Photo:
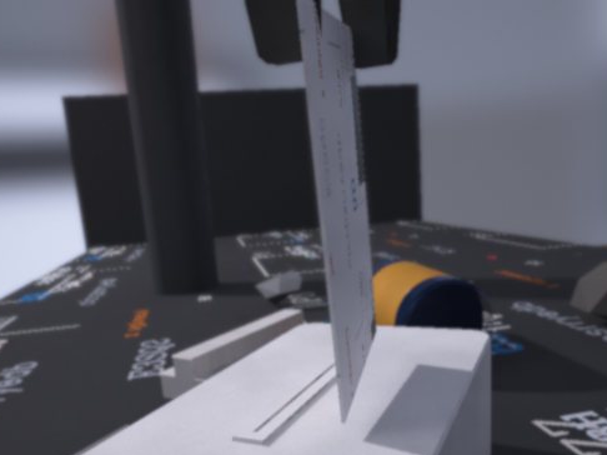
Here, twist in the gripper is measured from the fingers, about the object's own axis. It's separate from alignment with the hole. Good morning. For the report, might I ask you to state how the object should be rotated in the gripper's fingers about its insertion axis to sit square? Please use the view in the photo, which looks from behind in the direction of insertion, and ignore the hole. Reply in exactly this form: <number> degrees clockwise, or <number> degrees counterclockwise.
15 degrees clockwise
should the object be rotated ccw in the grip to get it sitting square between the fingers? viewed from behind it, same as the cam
no
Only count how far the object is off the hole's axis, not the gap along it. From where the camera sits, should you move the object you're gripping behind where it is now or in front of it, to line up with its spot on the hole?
Behind
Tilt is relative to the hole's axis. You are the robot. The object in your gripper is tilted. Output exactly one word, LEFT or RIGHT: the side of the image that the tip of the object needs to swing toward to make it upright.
LEFT
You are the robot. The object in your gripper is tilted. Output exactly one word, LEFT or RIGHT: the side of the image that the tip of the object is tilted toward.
RIGHT
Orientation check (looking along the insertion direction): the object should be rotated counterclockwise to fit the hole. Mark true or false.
False
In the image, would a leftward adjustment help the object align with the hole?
Yes
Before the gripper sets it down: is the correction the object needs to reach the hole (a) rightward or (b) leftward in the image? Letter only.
b
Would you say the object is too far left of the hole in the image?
No
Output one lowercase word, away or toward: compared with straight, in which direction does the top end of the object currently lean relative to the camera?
toward
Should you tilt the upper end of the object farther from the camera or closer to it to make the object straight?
farther
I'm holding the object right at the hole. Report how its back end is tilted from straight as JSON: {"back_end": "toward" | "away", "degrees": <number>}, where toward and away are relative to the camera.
{"back_end": "toward", "degrees": 6}
